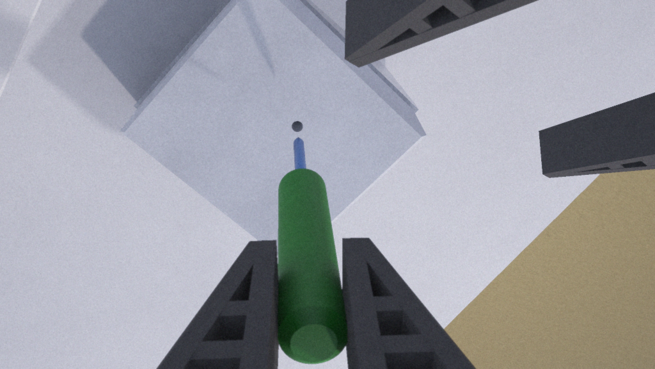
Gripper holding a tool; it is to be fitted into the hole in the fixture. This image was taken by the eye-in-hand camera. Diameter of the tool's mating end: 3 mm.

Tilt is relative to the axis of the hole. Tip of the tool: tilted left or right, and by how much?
Left by 2°
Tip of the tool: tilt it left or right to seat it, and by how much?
Right by 2°
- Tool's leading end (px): (298, 137)
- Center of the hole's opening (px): (297, 126)
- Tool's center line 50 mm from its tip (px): (304, 215)
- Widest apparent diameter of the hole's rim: 11 px
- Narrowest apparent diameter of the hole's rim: 11 px
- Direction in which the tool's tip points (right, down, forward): [-0.06, -0.41, 0.91]
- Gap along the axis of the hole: 8 mm
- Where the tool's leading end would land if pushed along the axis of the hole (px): (298, 128)
